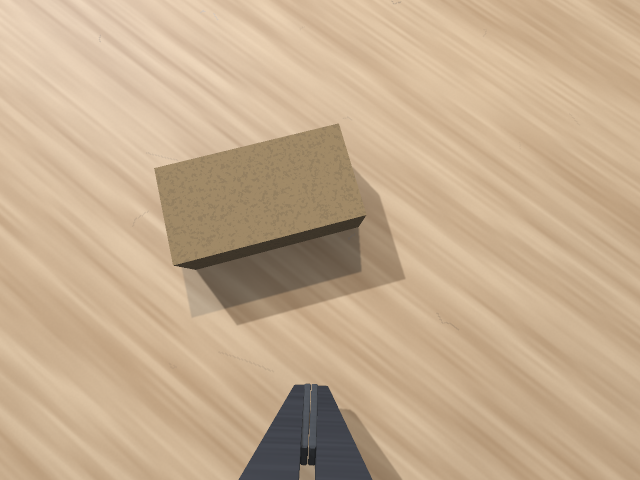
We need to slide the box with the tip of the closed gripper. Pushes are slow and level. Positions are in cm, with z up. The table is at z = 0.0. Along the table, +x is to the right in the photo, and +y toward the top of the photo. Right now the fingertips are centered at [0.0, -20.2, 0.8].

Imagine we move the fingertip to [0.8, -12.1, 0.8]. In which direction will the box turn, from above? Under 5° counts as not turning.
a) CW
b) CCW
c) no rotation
b
